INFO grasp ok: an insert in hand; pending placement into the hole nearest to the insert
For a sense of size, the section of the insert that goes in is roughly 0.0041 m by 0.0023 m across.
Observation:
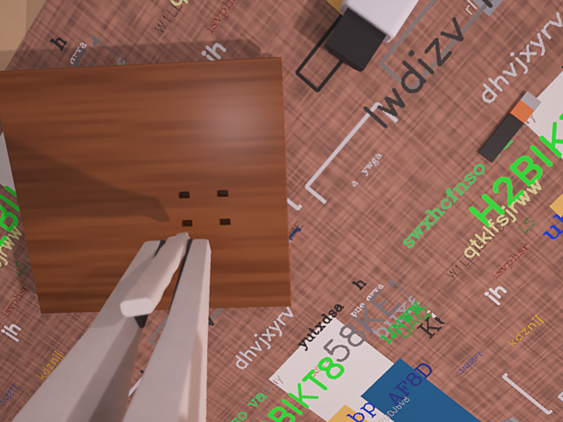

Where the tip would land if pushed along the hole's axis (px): [187, 229]
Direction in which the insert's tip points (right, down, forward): [-0.04, -0.26, 0.96]
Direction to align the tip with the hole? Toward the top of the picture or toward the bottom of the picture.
Up
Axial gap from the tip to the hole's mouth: 7.4 mm
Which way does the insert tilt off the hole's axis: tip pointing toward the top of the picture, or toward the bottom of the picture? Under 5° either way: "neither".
neither
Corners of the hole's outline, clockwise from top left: [180, 220], [192, 219], [192, 226], [181, 226]
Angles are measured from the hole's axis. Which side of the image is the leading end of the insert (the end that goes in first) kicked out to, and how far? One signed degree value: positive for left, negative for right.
4°
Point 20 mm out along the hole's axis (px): [172, 237]
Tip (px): [182, 235]
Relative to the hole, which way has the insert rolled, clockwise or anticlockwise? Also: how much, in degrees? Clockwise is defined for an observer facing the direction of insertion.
Anticlockwise, 6°
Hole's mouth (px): [186, 223]
